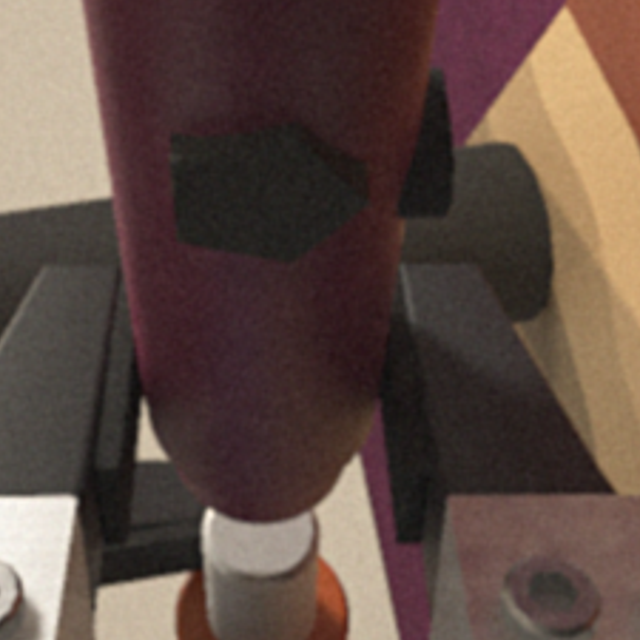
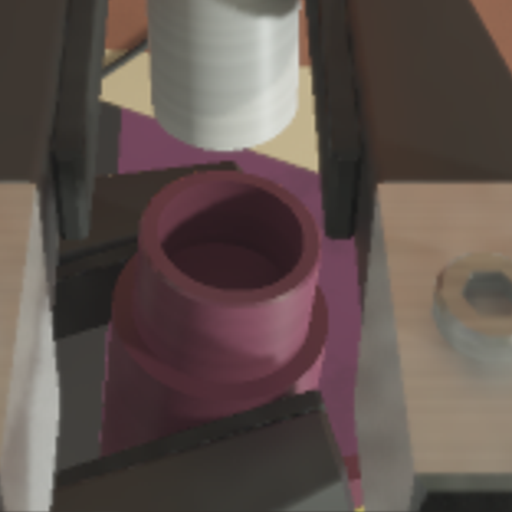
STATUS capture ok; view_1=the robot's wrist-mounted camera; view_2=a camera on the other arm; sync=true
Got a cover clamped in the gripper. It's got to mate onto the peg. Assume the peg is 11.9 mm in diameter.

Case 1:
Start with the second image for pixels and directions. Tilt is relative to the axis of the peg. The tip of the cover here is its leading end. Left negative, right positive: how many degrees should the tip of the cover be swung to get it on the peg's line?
-6.2°
